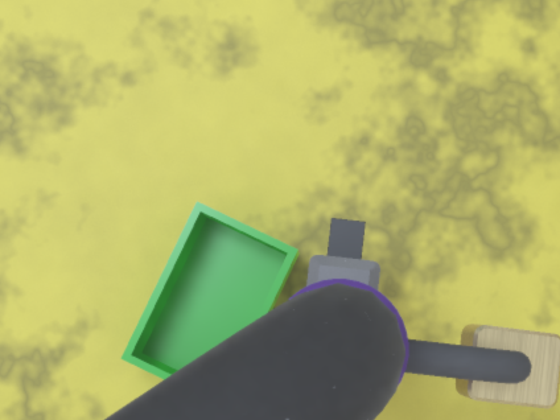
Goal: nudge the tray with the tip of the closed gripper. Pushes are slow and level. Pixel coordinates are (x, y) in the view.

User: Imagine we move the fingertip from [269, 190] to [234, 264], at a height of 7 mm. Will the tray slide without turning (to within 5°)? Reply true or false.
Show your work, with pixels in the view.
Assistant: In the view, it goes mostly down.
The center of mass is at [213, 304].
The push's line passes through the center of mass.
Pushing down, through the center of mass, slides it with almost no turn.
Answer: true
